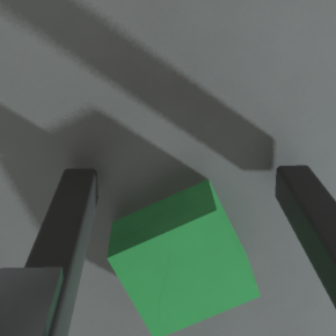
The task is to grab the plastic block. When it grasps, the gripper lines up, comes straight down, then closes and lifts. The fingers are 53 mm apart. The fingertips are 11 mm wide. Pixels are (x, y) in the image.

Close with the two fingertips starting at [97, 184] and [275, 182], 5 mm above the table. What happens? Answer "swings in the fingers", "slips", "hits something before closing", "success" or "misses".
slips
